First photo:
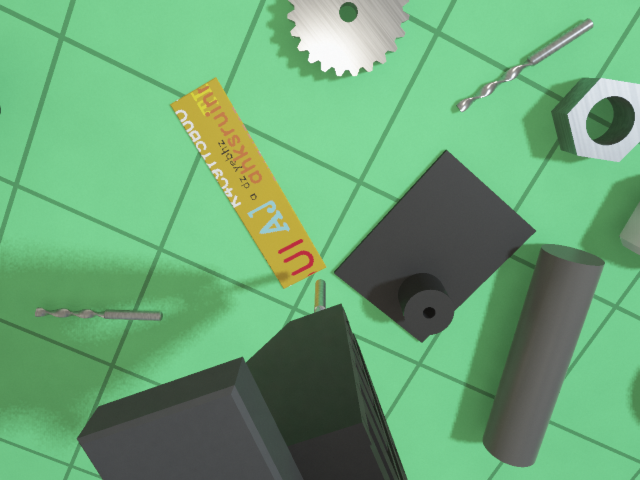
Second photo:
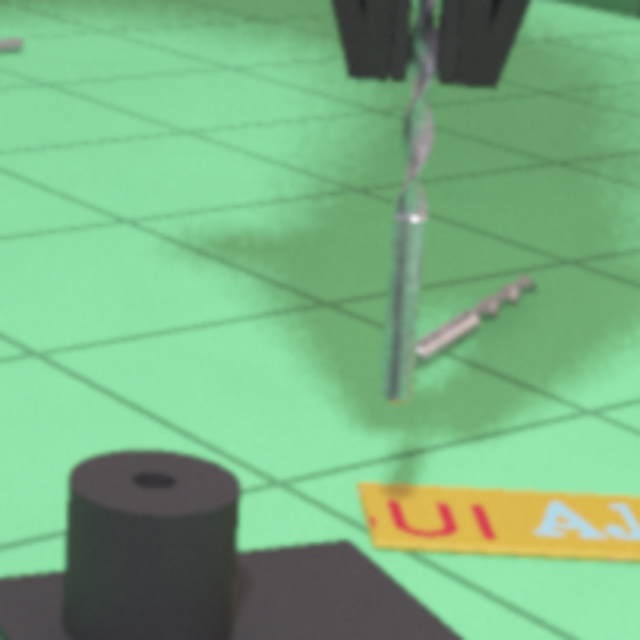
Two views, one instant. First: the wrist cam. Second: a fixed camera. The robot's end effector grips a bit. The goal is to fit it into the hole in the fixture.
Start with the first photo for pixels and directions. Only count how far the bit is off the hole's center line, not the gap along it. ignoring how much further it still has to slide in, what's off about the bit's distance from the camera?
it's too close
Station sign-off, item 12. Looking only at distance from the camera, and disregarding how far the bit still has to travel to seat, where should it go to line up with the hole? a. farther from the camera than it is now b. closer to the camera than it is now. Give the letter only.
a
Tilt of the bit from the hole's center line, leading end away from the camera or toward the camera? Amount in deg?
0°
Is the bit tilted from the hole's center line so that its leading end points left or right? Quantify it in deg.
0°
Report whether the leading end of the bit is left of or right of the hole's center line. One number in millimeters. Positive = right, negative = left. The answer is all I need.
-36.2
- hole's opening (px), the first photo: (429, 312)
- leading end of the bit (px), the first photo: (320, 283)
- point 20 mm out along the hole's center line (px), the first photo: (440, 339)
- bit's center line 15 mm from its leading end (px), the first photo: (320, 301)
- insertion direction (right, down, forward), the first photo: [0.01, -0.31, 0.95]
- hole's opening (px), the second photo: (154, 480)
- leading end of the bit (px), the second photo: (395, 398)
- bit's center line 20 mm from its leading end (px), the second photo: (408, 237)
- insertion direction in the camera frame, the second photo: [-0.04, 0.98, 0.20]
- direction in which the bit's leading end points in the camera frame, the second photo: [-0.04, 0.98, 0.20]
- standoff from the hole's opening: 0.2 mm
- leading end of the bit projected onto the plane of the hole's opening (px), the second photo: (395, 399)
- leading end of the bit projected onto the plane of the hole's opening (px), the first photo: (320, 283)
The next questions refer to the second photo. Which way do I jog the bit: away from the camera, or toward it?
toward
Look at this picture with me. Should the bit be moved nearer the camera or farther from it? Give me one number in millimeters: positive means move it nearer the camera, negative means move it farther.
+32.2 mm
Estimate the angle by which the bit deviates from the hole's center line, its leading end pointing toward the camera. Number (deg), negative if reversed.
0
